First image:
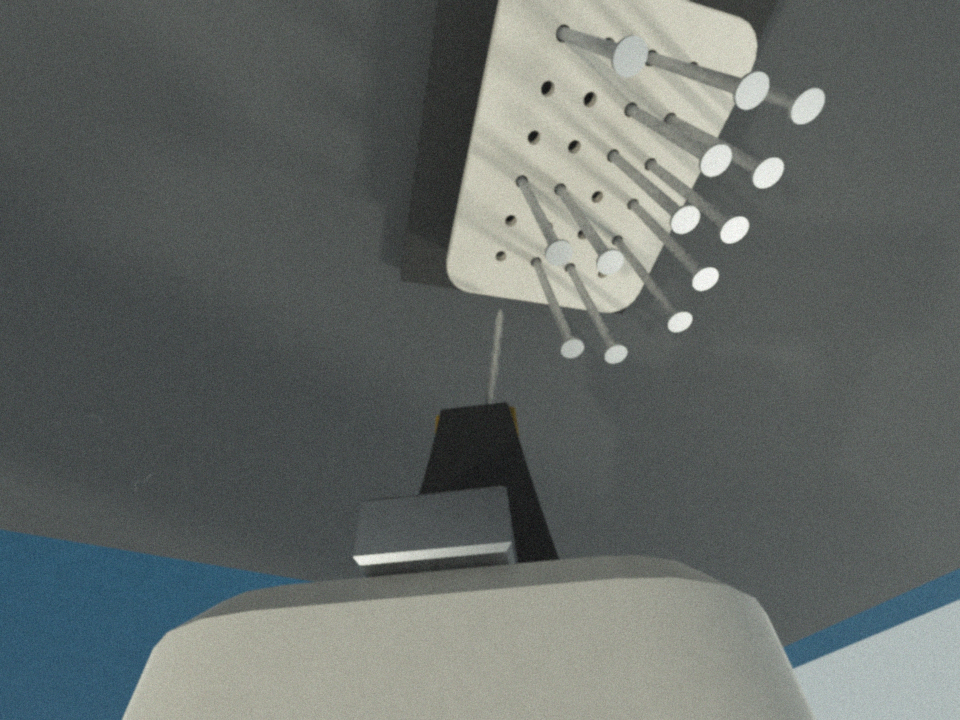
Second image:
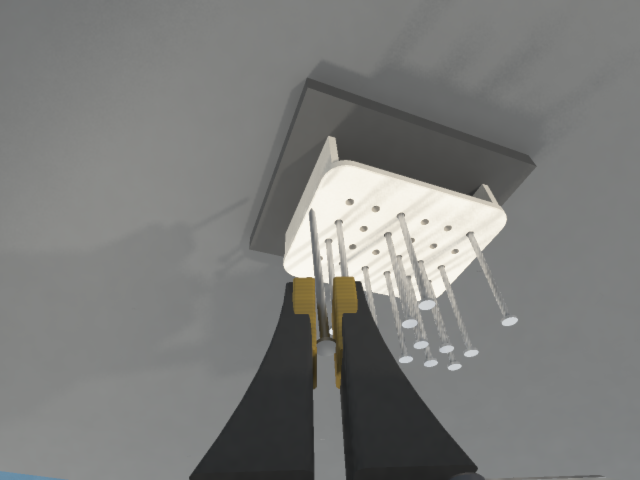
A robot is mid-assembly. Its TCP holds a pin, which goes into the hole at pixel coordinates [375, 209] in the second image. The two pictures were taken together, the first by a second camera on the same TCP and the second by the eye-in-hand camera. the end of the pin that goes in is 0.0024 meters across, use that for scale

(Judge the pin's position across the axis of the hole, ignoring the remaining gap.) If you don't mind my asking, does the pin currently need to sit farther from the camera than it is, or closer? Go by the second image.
farther
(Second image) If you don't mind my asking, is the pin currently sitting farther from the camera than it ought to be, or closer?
closer
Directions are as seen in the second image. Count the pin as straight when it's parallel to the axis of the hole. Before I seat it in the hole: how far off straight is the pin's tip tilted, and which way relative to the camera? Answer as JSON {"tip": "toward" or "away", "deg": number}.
{"tip": "away", "deg": 11}
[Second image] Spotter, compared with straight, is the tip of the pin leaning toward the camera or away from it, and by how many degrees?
Away from the camera, 11°
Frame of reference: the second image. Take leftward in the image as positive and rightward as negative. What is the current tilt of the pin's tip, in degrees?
3°
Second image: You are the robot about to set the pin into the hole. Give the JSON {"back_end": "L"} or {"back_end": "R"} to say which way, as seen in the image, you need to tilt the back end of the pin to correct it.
{"back_end": "L"}
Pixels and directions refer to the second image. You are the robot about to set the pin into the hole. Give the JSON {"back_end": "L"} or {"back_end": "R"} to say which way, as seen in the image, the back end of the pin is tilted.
{"back_end": "R"}
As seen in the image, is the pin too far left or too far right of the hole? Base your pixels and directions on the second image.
Too far left
